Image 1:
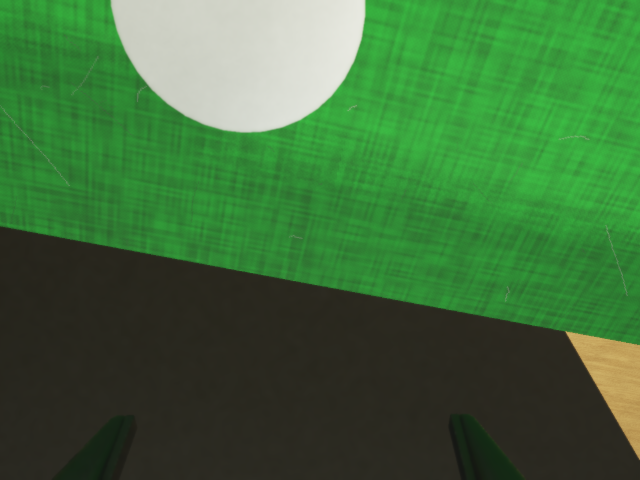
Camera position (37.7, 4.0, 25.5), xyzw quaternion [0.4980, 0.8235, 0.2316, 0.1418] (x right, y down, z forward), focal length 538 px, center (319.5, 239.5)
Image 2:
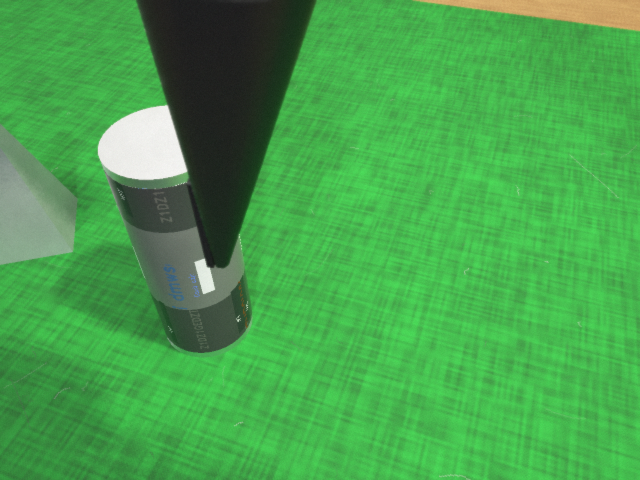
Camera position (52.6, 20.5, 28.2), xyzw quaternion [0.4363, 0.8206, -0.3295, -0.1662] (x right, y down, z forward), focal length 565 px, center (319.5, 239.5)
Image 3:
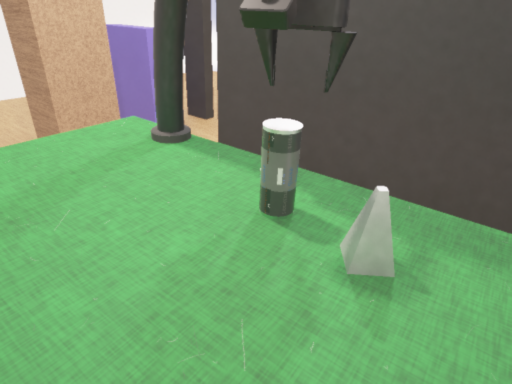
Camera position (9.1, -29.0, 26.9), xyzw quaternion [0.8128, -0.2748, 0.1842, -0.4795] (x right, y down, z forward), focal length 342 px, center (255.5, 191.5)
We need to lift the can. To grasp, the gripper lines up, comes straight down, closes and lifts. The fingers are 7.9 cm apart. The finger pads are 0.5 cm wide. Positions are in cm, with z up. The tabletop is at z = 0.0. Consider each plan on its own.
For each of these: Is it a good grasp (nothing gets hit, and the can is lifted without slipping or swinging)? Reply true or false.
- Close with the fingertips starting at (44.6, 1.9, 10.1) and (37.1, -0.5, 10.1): false
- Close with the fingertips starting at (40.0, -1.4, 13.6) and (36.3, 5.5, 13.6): false
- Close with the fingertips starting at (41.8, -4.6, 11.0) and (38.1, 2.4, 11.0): false
